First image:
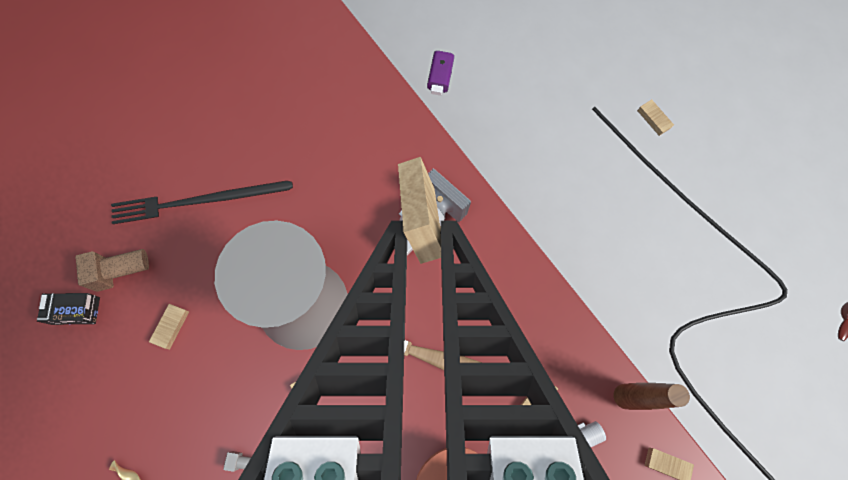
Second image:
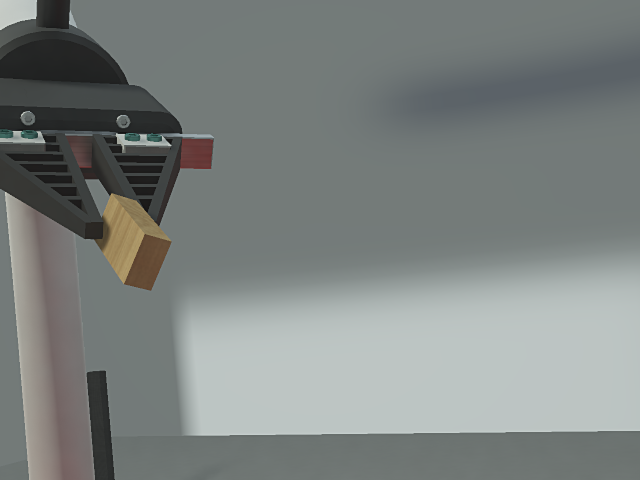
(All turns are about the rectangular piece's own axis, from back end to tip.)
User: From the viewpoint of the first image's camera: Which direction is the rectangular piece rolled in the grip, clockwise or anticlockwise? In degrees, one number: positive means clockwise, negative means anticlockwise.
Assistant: -19
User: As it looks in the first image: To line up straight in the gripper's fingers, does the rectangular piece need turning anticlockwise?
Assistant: no
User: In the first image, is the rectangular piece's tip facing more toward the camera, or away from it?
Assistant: away
